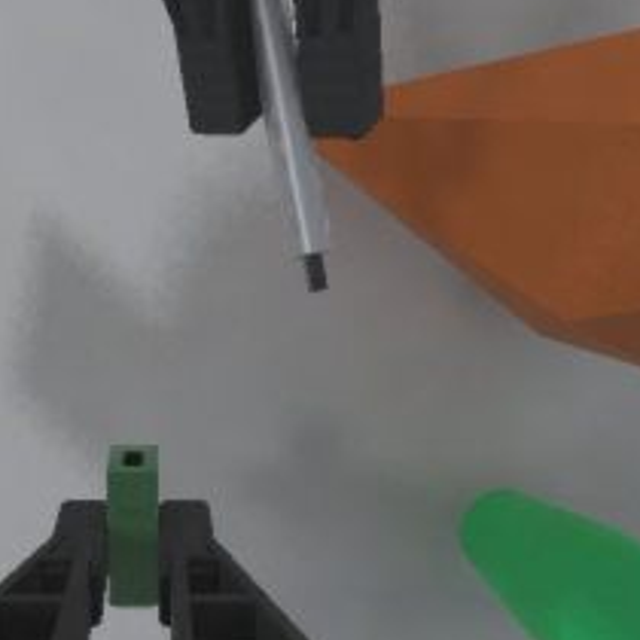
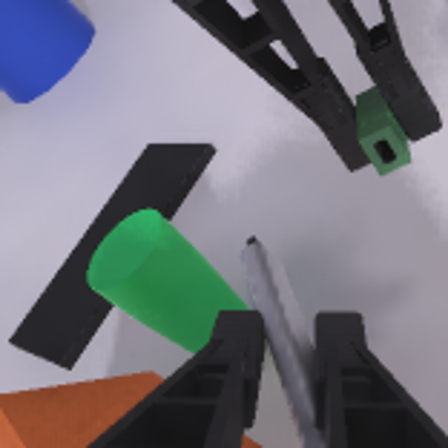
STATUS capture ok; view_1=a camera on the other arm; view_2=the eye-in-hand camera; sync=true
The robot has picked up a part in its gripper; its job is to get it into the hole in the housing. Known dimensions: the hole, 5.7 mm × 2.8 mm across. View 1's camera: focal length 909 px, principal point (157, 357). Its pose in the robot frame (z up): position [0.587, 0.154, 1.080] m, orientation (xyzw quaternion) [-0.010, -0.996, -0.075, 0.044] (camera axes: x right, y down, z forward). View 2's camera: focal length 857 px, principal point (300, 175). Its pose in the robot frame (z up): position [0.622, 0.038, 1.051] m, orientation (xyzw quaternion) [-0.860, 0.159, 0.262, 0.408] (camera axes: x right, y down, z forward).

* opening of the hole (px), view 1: (133, 458)
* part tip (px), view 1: (318, 291)
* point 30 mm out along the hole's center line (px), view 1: (131, 270)
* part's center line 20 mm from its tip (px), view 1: (291, 148)
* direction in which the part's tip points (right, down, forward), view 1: [0.19, 0.98, 0.02]
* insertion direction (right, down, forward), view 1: [0.00, 0.96, 0.29]
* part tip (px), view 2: (255, 244)
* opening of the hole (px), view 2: (385, 151)
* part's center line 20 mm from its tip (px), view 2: (281, 318)
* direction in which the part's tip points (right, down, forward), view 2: [-0.27, -0.61, 0.74]
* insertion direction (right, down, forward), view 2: [0.02, -0.52, 0.85]
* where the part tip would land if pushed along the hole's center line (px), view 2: (264, 169)
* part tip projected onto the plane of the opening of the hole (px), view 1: (308, 484)
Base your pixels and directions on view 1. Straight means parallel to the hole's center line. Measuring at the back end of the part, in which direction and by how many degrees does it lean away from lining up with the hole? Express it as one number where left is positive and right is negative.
+11.9°
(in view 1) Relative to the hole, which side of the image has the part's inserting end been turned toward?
Right
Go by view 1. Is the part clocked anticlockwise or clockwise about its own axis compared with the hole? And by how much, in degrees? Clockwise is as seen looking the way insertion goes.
Hard to tell from this view: somewhere between 15.0° clockwise and 20.0° anticlockwise. A closer look or another angle would help.
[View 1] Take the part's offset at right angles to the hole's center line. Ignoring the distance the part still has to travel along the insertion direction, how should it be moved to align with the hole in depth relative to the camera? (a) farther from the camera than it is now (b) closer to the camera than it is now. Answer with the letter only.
a
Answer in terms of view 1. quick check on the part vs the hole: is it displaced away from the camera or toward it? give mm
toward the camera, 7.6 mm
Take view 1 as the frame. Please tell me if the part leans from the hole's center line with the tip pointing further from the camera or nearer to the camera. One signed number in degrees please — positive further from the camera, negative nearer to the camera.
-14.8
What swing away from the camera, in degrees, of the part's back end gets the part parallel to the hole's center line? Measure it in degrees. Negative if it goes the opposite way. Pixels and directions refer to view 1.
-14.8
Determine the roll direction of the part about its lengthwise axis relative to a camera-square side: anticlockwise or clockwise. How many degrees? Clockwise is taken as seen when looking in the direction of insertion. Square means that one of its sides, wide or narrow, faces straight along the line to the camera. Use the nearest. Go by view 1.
Unclear from this view: somewhere between 11.0° clockwise and 28.0° anticlockwise. I'd look again from closer, or from another side.
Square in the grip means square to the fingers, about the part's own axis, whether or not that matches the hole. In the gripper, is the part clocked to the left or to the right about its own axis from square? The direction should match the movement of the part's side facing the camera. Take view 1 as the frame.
right
